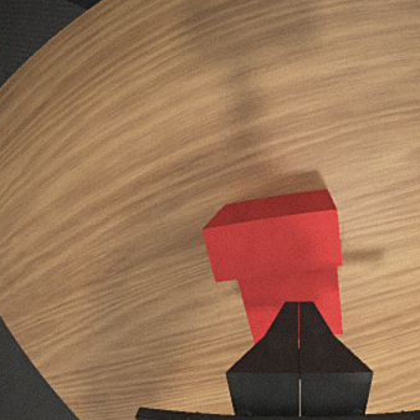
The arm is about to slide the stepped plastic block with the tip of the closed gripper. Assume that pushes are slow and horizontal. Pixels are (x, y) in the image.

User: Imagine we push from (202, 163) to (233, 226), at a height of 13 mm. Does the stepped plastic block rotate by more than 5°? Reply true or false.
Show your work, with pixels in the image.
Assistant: In the image, it goes mostly down.
The center of mass is at (282, 256).
The push's line passes left of the center of mass.
Pushing down, left of the center of mass, turns it counterclockwise.
Answer: true
